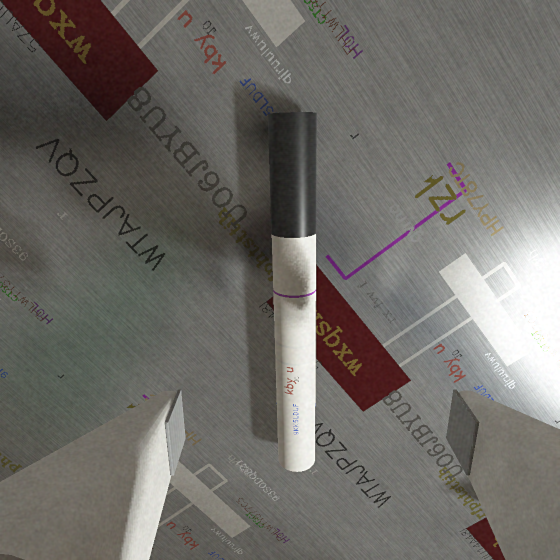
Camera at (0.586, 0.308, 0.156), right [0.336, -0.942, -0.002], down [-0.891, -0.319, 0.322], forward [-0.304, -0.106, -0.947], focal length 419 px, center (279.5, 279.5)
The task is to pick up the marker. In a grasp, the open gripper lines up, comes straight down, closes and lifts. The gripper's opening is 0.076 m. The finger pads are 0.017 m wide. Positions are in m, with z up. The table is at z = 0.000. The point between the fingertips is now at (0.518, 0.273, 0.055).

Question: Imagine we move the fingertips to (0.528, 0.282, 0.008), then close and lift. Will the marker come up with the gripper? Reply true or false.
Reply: true
